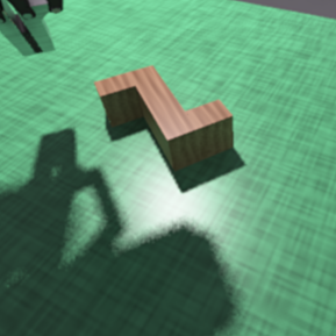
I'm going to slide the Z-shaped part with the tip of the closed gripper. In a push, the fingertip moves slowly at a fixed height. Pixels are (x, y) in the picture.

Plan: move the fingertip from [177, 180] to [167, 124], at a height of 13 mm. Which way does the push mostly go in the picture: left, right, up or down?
up

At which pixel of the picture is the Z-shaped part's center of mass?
[162, 114]

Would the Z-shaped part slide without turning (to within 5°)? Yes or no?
Yes
